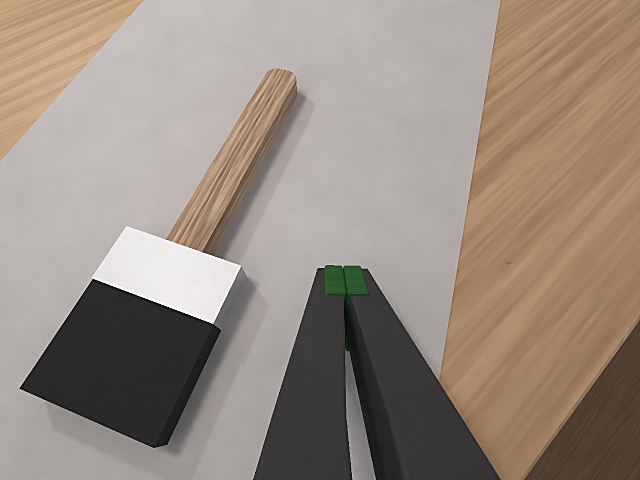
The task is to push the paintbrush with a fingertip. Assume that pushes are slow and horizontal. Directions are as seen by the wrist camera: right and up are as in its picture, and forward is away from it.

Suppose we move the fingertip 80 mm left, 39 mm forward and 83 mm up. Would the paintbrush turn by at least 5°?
Yes.
